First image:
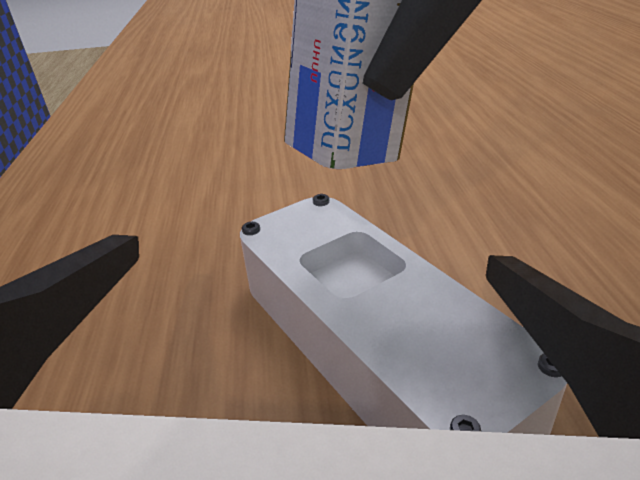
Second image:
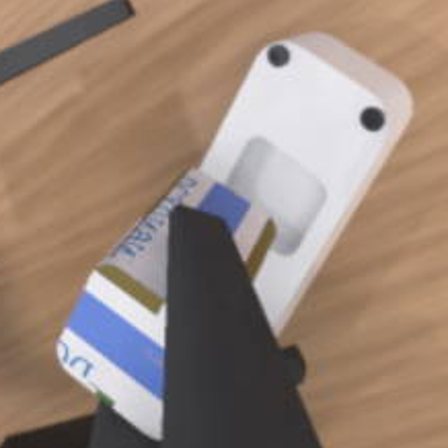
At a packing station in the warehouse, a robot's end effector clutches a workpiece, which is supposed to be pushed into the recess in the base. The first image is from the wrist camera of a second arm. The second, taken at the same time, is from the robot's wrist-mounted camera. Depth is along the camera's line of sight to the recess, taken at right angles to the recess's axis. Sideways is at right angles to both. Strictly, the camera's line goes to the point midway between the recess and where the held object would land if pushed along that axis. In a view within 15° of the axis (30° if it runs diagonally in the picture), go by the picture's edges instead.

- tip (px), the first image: (341, 149)
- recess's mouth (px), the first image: (351, 262)
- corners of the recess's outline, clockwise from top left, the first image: (293, 258), (359, 228), (412, 266), (342, 302)
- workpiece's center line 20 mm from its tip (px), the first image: (351, 75)
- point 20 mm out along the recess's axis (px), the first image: (350, 208)
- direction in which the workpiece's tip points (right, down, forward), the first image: [-0.11, 0.87, 0.48]
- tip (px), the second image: (210, 234)
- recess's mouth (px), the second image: (270, 195)
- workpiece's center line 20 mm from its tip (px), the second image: (180, 281)
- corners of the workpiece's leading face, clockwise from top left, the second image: (186, 160), (283, 223), (234, 307), (144, 243)
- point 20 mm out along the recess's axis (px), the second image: (238, 219)
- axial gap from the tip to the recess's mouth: 38 mm
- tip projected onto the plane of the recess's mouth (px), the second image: (276, 186)
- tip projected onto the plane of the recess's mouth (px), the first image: (345, 256)
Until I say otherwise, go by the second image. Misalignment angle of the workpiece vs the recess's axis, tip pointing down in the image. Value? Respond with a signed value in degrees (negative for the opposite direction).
-11
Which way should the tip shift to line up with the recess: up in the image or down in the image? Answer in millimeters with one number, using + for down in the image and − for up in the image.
1
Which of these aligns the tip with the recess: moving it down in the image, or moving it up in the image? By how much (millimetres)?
1 mm down
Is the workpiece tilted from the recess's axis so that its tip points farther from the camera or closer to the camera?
farther
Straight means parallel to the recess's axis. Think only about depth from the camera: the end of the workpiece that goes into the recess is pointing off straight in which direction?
Away from the camera
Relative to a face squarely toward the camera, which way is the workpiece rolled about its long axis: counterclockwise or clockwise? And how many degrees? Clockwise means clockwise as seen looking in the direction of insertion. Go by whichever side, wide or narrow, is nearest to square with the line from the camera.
4° counterclockwise
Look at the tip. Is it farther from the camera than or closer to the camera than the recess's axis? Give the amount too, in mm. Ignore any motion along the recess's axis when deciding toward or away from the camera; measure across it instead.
3 mm closer
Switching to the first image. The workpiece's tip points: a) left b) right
a
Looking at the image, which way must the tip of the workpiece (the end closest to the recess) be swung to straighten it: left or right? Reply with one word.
right
